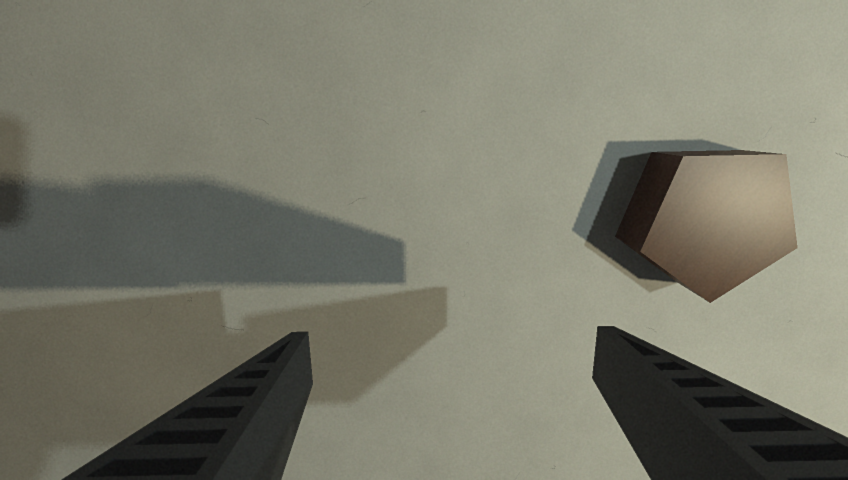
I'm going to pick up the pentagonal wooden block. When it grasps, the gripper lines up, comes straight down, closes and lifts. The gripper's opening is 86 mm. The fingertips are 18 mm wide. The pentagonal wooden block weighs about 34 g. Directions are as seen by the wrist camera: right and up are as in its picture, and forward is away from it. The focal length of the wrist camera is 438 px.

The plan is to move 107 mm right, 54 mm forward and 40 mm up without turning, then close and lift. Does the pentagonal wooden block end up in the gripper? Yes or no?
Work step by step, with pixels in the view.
Open fingertips: (595, 229) and (795, 225)
Their height above the table: 5 mm
Way in: clear.
The fingers overlap it by 18 mm from their tips.
Width at the pads: 61 mm
Once gripped, the pads press on it head-on.
Weight: about 34 g
Center of mass: (704, 218), 6 mm horizontally from the middle of where it's gripped
The pads can hold that.
Answer: Yes
